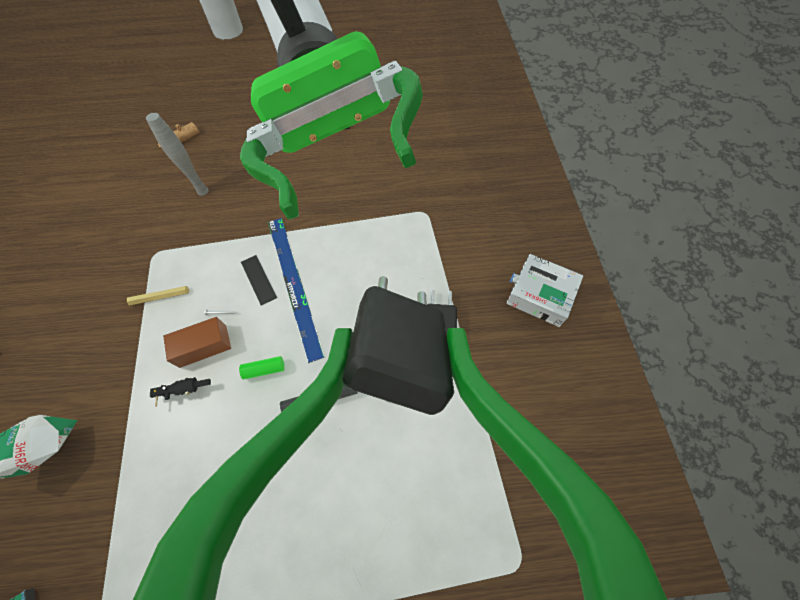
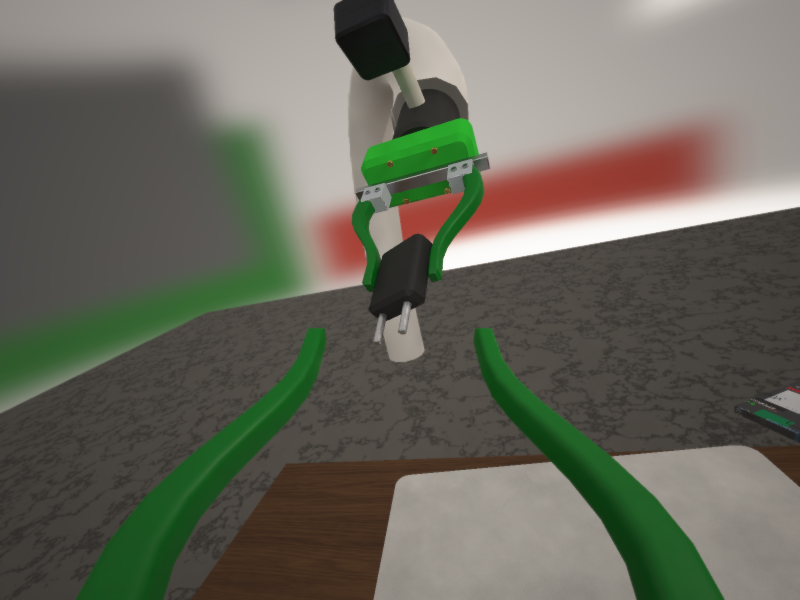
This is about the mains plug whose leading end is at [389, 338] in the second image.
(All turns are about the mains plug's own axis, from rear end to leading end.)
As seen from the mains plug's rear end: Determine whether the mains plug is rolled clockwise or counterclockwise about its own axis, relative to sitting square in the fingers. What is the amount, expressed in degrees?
clockwise, 23°
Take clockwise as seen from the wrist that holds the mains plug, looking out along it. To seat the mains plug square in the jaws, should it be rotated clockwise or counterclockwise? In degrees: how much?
counterclockwise, 23°
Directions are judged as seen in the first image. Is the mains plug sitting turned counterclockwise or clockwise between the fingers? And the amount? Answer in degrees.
clockwise, 23°
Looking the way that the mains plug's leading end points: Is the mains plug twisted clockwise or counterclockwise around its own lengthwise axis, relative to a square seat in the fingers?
clockwise
